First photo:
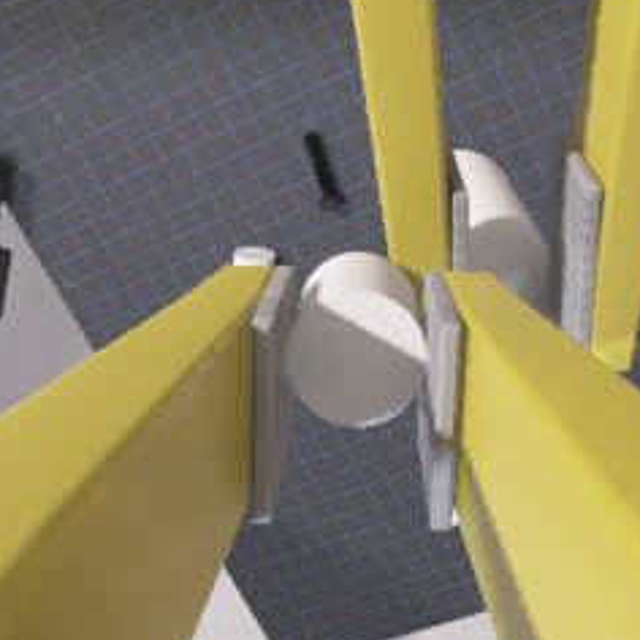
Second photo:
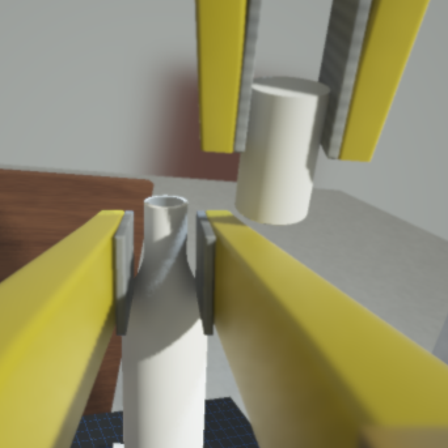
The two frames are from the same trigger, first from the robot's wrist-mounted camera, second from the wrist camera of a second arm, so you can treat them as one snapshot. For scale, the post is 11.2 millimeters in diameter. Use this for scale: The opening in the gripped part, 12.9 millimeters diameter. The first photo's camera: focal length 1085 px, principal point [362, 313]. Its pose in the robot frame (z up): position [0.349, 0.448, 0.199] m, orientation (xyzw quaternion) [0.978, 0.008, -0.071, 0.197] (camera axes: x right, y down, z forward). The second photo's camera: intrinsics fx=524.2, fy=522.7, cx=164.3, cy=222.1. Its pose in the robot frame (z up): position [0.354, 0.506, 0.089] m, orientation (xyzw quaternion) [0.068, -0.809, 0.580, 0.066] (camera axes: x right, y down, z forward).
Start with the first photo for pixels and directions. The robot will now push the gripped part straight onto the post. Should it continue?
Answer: No. Swing the gripped part's tail end 10 degrees further from the camera, pivoting on its leading end. Shift the gripped part 2.1 cm to the right and 1.6 cm further from the camera. Then guide it straight on.
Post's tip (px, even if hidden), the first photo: [523, 368]
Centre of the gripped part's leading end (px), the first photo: [358, 309]
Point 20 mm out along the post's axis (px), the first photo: [549, 433]
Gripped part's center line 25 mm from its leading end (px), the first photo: [356, 352]
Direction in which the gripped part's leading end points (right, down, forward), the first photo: [0.00, -0.21, 0.98]
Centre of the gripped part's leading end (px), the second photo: [270, 208]
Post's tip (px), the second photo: [165, 201]
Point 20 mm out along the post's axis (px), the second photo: [166, 121]
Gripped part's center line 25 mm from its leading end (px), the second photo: [286, 101]
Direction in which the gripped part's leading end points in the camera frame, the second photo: [-0.04, 0.87, 0.49]
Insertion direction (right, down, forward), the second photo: [-0.01, 0.95, 0.32]
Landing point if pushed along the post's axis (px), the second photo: [269, 216]
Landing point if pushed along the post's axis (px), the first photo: [357, 303]
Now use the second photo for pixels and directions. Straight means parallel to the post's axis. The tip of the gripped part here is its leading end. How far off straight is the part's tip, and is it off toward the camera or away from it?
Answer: 10°, away from the camera
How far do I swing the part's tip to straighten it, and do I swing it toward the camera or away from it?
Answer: 10°, toward the camera
